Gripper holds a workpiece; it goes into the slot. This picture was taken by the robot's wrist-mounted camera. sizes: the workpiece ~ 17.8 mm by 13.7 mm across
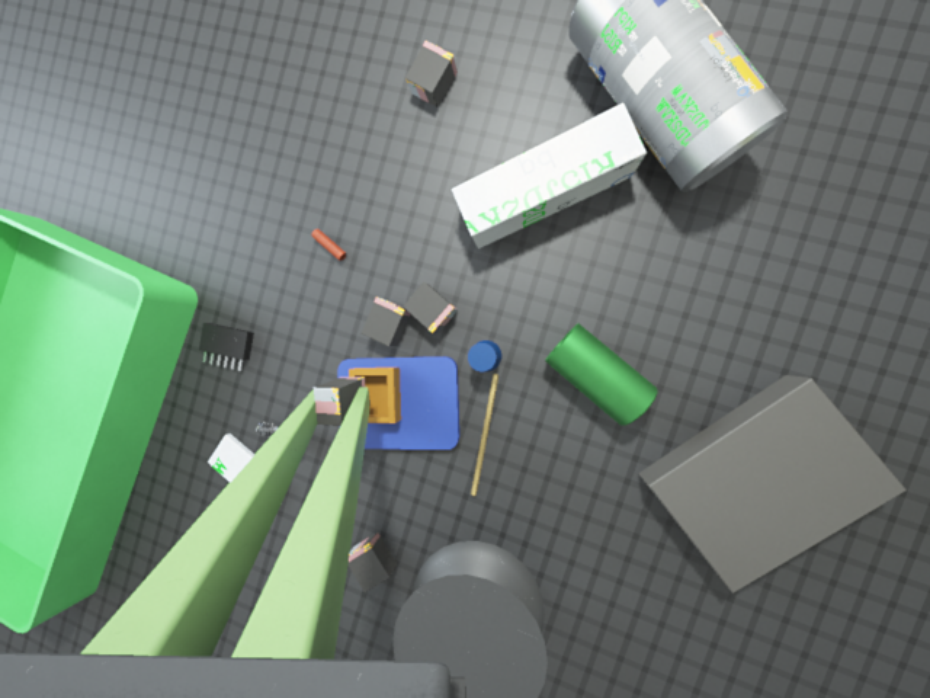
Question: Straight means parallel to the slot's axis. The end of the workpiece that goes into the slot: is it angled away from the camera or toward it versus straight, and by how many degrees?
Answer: Toward the camera, 11°

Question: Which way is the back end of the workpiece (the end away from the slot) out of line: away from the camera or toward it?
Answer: Away from the camera

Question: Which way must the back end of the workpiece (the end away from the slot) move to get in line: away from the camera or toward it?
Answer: Toward it

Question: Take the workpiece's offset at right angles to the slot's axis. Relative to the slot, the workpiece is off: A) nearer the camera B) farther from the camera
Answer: B

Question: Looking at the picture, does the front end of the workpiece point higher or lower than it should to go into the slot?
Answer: higher

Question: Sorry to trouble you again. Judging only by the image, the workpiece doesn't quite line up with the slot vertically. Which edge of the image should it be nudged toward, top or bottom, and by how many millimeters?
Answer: Bottom, 4 mm

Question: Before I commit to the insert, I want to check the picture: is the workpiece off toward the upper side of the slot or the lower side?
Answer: It's off toward the upper side in the picture.

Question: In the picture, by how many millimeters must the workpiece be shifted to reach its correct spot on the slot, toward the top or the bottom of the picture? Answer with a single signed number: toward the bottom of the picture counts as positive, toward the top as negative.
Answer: +4 mm
